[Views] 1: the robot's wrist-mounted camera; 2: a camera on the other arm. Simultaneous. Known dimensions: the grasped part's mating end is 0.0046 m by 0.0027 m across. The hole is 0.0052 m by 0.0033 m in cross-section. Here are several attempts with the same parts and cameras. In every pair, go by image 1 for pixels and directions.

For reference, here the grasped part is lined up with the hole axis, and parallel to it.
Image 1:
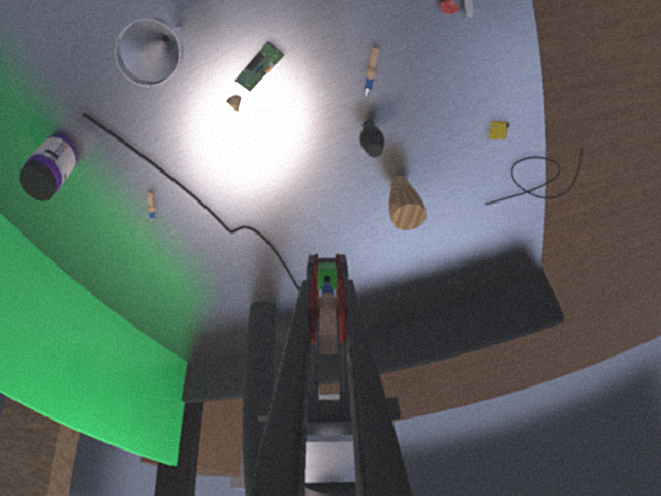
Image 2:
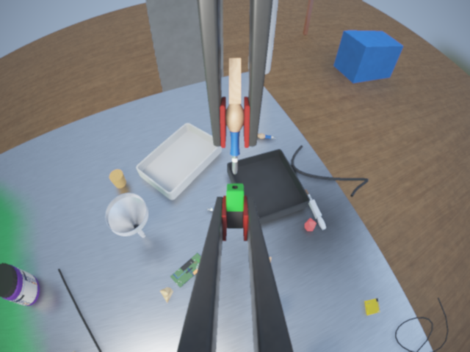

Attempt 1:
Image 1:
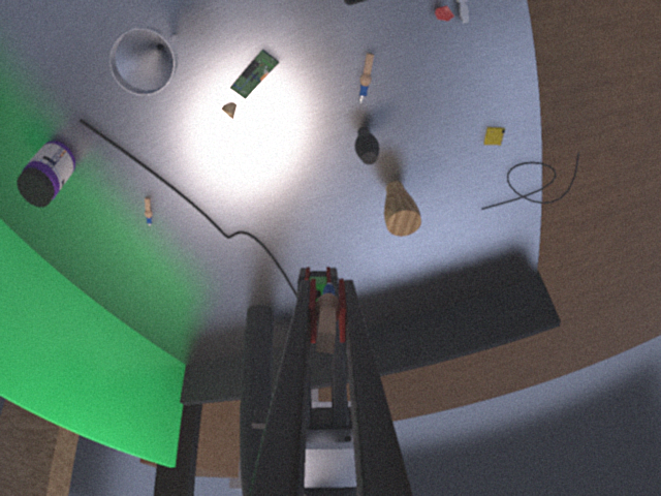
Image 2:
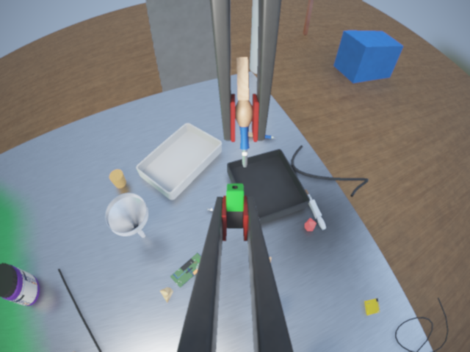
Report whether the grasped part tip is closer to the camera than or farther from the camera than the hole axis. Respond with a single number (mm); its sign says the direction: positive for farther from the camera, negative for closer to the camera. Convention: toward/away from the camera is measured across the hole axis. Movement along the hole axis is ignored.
-7.8

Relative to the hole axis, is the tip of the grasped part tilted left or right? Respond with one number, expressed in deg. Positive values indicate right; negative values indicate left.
1.7

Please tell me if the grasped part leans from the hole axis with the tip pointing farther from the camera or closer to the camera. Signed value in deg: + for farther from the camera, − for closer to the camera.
0.8

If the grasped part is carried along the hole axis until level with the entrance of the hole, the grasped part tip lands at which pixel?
(328, 280)

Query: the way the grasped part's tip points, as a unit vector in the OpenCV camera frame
[0.01, -0.20, 0.98]

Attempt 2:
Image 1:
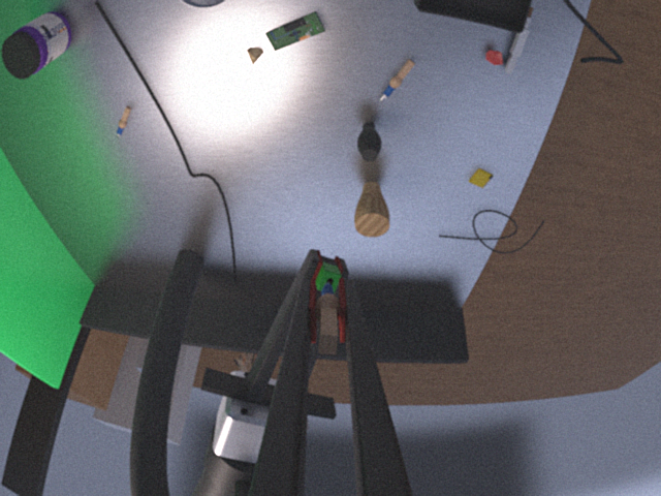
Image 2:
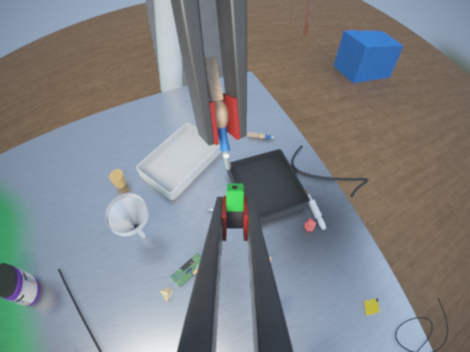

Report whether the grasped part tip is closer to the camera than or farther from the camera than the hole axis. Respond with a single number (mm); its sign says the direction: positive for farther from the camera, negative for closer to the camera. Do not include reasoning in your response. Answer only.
-3.5

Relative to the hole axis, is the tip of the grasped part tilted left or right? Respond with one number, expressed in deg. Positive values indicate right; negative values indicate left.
5.7

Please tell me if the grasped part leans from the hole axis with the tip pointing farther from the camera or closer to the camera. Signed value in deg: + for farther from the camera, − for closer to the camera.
7.9

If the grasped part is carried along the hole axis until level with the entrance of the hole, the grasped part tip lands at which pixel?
(324, 277)

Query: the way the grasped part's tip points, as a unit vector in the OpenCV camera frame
[-0.01, -0.22, 0.98]

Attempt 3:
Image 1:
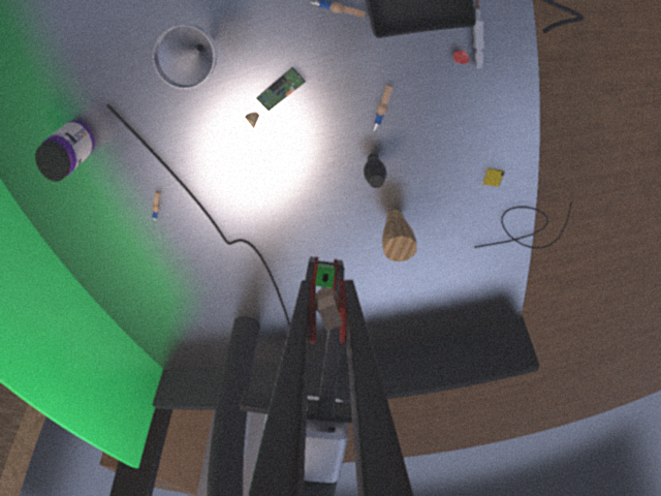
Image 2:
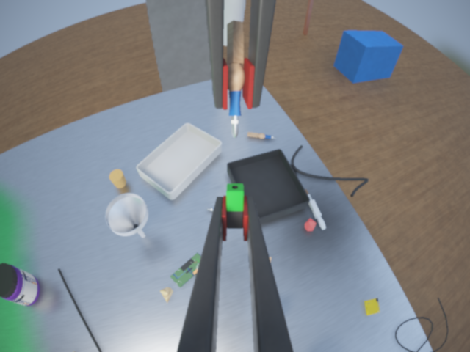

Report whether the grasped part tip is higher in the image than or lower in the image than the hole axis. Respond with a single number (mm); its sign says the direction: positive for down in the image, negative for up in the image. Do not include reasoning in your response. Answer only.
1.8

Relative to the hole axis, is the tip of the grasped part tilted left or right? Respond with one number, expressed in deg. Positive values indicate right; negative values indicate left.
-0.9

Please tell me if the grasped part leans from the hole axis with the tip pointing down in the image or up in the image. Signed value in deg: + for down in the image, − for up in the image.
6.9

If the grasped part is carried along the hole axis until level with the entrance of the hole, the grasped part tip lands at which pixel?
(324, 281)

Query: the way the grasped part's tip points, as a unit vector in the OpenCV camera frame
[-0.04, 0.00, 1.00]

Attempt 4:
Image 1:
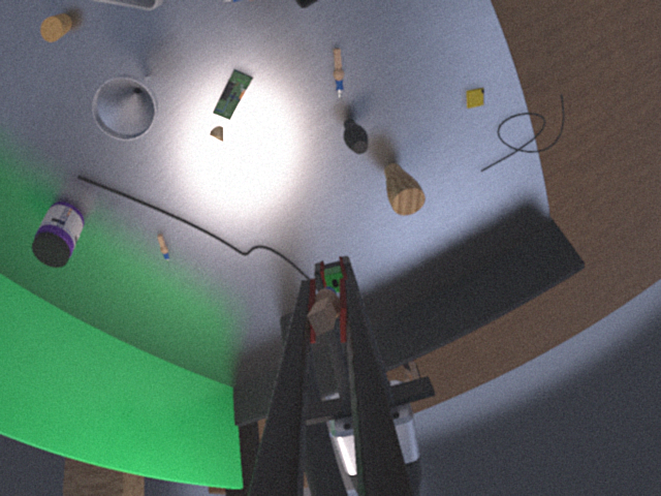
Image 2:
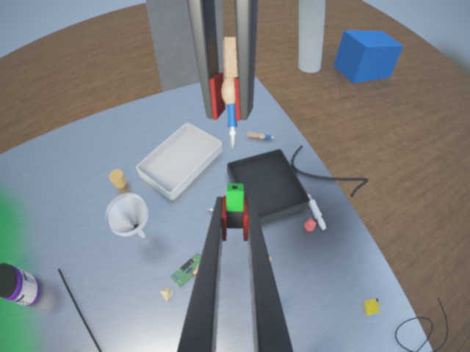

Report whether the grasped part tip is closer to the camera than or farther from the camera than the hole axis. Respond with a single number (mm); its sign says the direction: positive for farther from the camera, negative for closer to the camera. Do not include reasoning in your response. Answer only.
-2.8

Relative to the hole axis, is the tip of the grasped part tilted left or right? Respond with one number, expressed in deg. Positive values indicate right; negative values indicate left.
4.2

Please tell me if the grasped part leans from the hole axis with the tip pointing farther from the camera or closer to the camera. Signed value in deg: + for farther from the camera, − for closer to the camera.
10.6

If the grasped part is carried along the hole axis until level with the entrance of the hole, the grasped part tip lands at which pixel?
(332, 278)

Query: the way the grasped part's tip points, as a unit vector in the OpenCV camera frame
[0.07, -0.04, 1.00]
